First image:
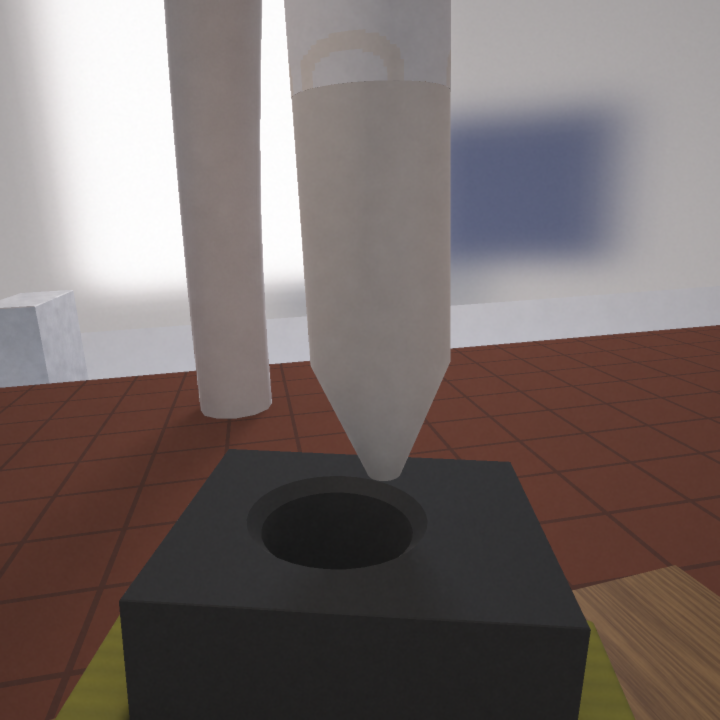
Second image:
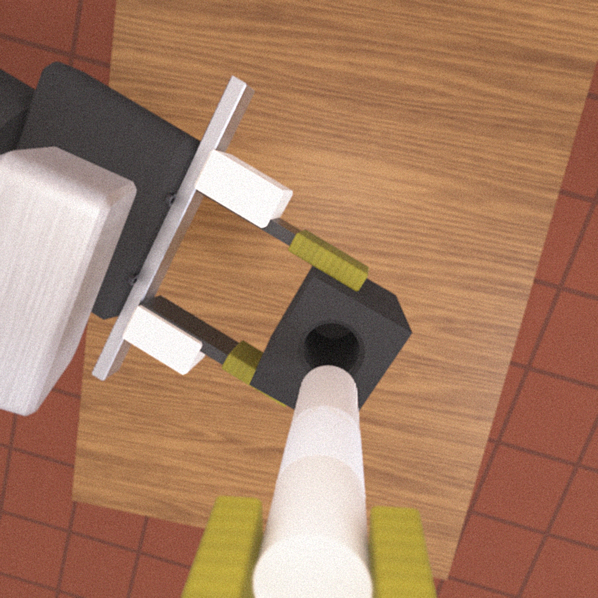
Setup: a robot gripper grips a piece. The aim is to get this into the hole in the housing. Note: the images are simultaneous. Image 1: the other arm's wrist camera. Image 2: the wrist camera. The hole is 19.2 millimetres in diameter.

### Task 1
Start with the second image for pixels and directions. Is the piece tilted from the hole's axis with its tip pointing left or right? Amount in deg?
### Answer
Right, 0.4°
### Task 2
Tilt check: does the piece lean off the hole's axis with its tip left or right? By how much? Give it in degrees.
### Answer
Right, 0.4°
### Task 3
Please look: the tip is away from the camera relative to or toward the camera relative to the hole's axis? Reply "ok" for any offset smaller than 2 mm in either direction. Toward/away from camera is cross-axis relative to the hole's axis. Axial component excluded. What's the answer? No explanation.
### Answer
Away
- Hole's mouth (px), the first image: (337, 515)
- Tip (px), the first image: (384, 473)
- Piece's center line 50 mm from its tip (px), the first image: (368, 42)
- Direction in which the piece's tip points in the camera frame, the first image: [0.04, 0.96, 0.28]
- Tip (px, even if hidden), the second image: (329, 375)
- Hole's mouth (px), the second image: (331, 351)
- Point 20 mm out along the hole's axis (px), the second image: (329, 376)
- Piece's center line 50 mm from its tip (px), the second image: (323, 450)
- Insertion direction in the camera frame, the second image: [0.09, -0.26, 0.96]
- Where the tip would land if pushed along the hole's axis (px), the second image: (330, 369)
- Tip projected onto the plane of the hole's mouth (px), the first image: (383, 506)
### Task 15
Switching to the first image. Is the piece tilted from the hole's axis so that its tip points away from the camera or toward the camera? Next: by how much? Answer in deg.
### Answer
Away, 2.1°
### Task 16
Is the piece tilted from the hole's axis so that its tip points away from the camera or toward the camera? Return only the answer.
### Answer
Away
